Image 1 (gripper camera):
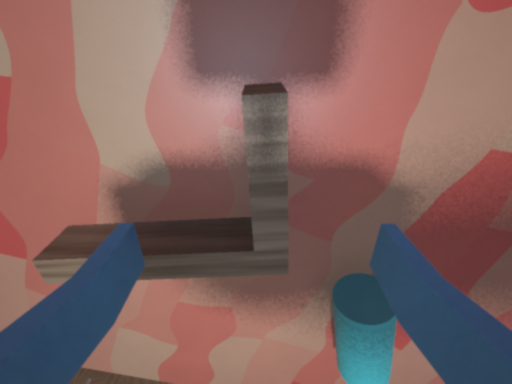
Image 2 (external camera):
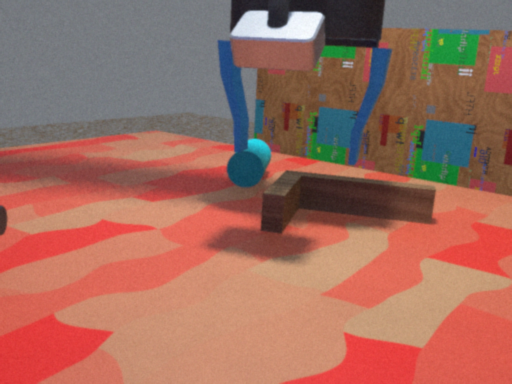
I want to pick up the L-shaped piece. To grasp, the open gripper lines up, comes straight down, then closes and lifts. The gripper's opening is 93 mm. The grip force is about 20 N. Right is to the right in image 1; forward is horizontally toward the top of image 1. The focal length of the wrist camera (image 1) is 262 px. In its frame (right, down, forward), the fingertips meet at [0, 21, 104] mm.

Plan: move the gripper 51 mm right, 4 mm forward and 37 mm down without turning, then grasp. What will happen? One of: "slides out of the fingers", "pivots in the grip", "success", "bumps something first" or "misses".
bumps something first

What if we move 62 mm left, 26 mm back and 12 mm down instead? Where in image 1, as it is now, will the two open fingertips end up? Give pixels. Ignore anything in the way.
[33, 269] and [224, 270]

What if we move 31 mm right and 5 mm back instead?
[219, 254] and [449, 255]

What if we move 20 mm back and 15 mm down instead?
[161, 256] and [353, 257]
